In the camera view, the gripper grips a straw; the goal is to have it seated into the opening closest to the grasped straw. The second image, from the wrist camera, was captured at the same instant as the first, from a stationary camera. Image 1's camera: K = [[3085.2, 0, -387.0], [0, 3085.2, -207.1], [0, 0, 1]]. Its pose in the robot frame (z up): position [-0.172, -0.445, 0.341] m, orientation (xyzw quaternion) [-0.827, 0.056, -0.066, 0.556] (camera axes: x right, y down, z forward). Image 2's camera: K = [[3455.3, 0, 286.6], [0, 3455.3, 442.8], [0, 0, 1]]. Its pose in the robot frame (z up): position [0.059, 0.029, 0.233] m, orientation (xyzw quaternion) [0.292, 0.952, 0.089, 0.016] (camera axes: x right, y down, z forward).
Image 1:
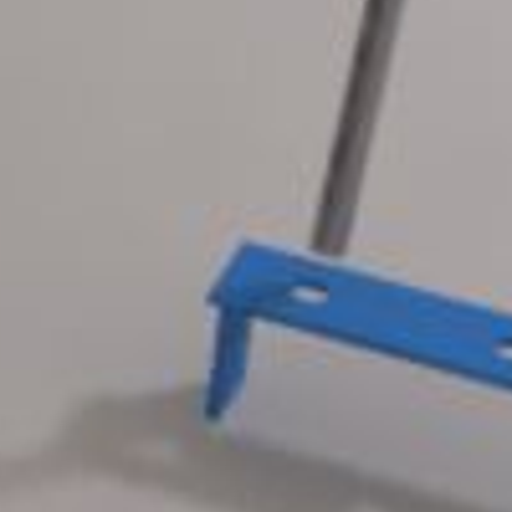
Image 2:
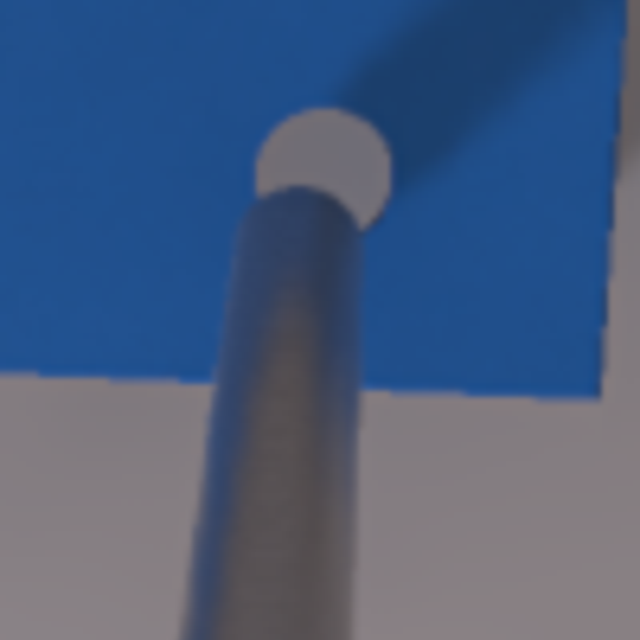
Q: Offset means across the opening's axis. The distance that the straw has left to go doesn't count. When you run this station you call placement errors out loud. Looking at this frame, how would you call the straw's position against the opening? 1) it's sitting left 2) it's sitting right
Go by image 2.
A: 1

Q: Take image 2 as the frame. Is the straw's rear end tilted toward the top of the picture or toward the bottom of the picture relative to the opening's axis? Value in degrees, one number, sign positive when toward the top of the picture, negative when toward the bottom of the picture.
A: -10

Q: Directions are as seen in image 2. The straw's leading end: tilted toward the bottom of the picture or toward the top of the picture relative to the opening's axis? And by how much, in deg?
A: Up, 10°

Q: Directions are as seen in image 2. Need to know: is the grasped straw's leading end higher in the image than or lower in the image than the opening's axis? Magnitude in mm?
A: Lower, 3 mm

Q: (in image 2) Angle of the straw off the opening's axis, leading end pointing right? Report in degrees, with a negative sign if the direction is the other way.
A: +3

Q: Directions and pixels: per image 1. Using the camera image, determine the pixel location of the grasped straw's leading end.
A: [327, 250]

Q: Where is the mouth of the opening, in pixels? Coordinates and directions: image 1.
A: [309, 290]

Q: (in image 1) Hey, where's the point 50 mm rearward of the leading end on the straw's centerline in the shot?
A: [383, 12]

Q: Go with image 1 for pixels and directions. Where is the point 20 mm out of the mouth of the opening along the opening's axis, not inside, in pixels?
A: [323, 201]

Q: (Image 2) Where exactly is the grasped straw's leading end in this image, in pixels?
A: [298, 248]

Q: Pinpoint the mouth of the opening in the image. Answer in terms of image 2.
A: [324, 178]

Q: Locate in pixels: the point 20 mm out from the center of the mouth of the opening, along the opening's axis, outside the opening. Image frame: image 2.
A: [336, 217]

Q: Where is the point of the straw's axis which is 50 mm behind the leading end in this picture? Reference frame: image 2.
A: [270, 589]

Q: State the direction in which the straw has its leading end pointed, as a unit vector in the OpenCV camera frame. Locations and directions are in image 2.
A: [0.03, -0.35, 0.94]

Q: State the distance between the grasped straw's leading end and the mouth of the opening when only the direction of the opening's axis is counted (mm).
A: 8 mm

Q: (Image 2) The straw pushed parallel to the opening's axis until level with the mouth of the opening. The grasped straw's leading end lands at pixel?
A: [295, 232]

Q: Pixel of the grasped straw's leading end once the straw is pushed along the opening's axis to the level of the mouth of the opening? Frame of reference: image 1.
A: [321, 284]

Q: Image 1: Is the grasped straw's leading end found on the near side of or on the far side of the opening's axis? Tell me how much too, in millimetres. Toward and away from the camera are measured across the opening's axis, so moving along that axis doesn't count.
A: Far side, 3 mm

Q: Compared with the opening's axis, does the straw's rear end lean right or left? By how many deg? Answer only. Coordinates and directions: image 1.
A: Right, 4°

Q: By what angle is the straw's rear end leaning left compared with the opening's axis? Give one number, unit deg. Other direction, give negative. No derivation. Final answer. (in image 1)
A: -4

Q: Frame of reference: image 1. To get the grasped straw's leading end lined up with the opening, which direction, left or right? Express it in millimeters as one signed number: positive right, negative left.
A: -2

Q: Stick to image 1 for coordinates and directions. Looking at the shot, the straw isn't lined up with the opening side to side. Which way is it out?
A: Right
